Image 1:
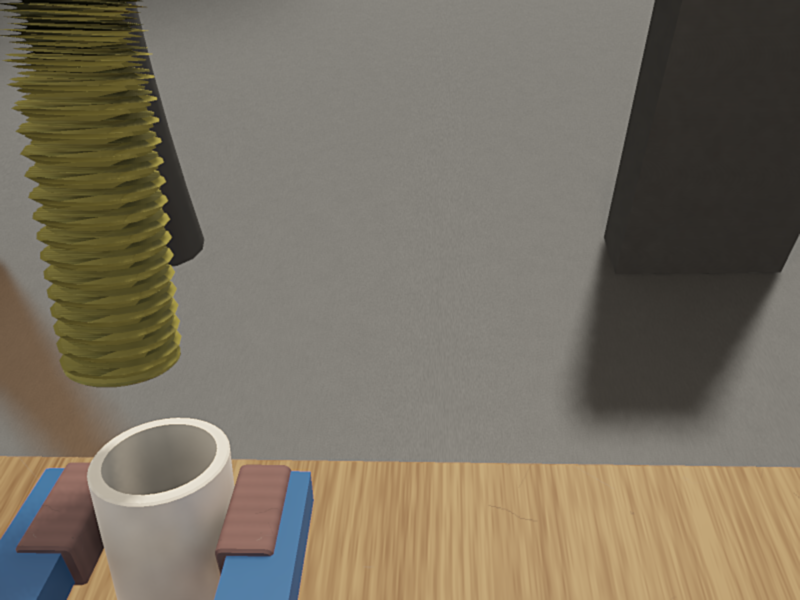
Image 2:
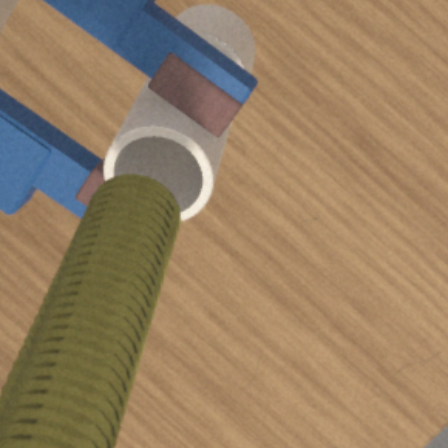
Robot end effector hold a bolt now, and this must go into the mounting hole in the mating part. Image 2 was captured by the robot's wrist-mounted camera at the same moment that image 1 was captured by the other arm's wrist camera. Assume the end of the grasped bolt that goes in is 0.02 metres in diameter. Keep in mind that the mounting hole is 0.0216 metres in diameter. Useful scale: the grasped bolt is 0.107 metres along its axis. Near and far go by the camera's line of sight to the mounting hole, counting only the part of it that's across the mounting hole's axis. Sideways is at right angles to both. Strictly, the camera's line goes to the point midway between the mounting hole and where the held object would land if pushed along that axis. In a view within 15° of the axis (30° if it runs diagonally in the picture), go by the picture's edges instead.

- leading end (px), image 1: (124,361)
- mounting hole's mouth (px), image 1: (160,456)
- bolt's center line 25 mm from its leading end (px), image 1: (104,225)
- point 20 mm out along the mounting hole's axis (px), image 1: (144,369)
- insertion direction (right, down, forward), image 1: [-0.02, 0.91, 0.42]
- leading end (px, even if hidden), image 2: (136,211)
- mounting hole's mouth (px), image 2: (158,177)
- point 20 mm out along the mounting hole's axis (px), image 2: (142,217)
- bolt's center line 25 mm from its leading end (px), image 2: (111,276)
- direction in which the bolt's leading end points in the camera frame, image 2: [-0.02, -0.55, 0.84]
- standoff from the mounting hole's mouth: 23.0 mm
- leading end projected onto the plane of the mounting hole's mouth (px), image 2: (155,165)
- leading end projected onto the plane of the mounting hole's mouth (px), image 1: (144,463)
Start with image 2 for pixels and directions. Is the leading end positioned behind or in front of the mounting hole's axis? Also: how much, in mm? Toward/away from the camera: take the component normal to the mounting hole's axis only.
2.7 mm in front
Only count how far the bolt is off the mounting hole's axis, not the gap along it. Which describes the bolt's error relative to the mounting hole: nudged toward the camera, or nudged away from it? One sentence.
It's nudged toward the camera.
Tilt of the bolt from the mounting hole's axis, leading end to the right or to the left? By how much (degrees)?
1.3 degrees left
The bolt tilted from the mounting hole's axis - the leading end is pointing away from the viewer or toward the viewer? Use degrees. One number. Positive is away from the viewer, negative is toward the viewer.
-2.2
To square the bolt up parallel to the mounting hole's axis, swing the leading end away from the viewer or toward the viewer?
away
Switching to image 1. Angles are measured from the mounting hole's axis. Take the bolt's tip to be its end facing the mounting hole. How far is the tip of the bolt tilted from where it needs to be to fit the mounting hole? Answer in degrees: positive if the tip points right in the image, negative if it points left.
-2.4°
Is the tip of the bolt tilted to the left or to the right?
The tip is tilted to the left.
